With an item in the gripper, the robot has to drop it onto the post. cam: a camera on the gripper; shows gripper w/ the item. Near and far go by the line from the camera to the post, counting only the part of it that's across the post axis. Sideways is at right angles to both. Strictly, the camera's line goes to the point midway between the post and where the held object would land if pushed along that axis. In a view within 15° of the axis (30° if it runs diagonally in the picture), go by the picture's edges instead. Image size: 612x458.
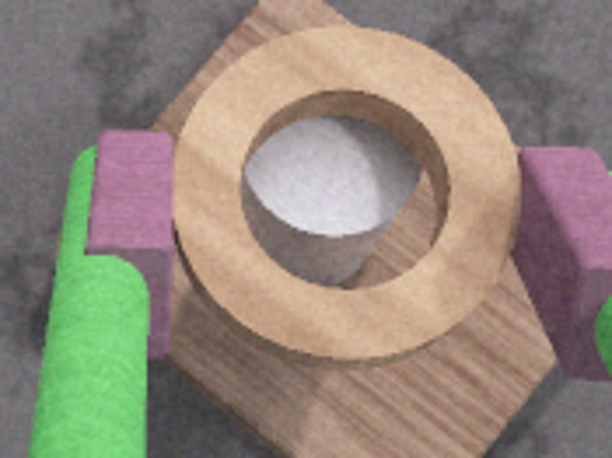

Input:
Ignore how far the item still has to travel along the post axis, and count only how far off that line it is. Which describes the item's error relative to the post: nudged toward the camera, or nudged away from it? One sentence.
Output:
It's nudged toward the camera.
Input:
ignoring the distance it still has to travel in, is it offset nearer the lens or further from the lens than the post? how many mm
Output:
nearer the lens, 8.3 mm
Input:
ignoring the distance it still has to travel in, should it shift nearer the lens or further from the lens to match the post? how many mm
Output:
further from the lens, 8.3 mm
